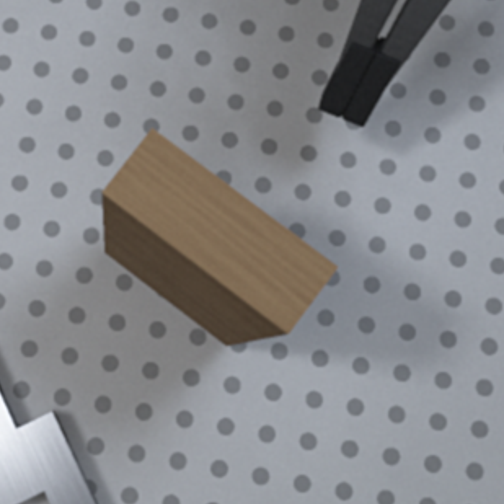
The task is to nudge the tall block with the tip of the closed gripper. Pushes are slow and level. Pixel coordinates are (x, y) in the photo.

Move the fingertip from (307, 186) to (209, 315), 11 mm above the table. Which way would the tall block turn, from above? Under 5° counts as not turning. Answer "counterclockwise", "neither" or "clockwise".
clockwise
